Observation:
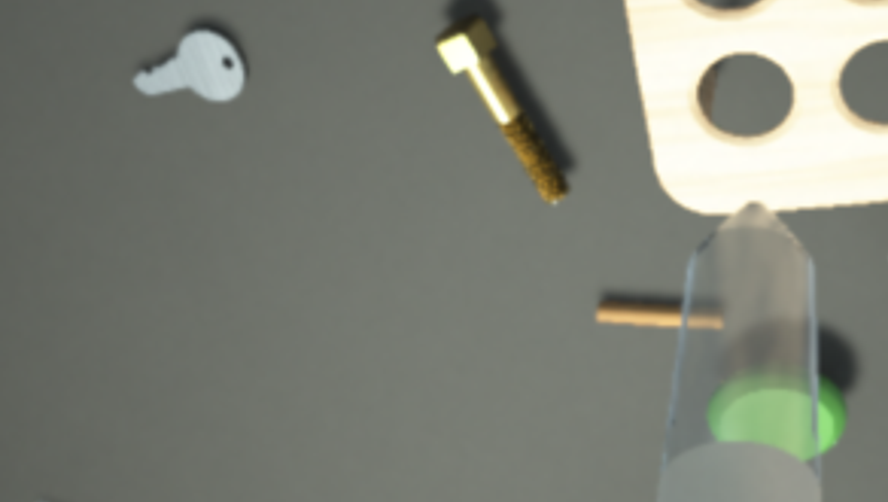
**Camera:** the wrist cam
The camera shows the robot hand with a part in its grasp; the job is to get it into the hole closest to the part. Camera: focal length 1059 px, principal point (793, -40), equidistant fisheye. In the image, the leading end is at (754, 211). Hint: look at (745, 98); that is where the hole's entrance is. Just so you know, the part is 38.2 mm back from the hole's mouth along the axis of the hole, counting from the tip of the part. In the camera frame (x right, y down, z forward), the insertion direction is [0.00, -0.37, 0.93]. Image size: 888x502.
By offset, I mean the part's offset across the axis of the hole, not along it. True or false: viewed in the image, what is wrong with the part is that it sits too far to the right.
True
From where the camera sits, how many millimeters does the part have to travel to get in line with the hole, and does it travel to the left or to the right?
3 mm, to the left
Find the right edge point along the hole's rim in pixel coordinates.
(795, 101)
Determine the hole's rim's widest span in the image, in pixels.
100
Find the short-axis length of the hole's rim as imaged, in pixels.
86
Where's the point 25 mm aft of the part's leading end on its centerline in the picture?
(749, 313)
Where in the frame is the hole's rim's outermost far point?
(742, 140)
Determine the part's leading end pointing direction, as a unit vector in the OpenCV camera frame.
[0.00, -0.37, 0.93]
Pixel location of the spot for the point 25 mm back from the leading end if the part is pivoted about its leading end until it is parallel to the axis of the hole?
(749, 313)
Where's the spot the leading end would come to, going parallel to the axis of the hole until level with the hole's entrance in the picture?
(761, 96)
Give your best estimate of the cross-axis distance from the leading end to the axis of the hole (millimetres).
3
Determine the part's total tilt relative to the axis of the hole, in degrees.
0
